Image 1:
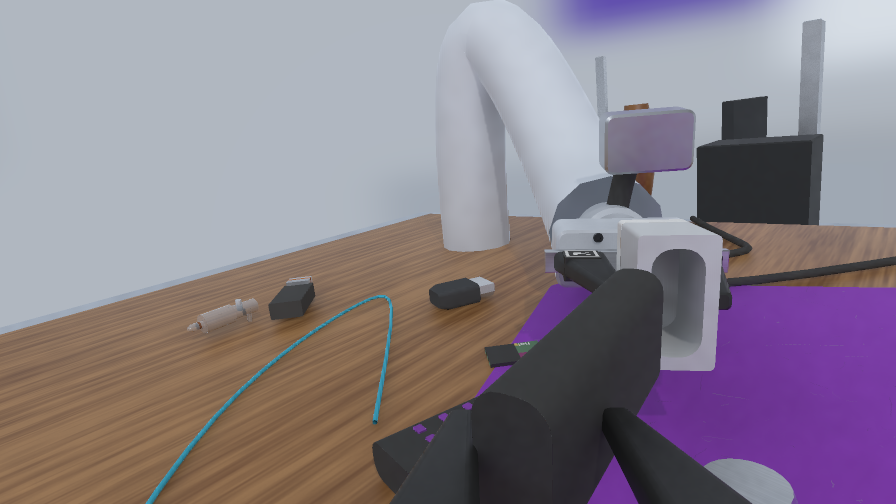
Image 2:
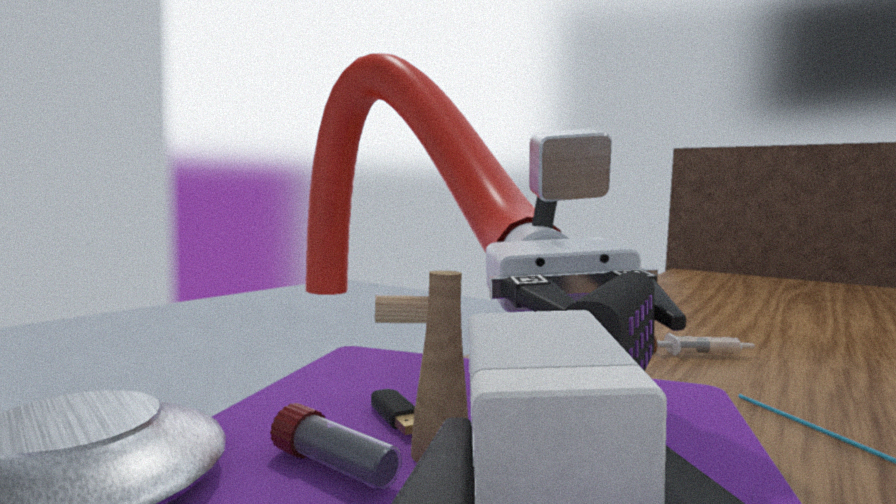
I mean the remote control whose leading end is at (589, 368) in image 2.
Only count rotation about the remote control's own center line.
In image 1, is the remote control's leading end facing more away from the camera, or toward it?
Away
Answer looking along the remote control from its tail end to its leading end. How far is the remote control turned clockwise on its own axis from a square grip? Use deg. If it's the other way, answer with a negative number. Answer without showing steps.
-2
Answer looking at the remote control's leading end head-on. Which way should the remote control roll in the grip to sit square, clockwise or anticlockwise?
Anticlockwise
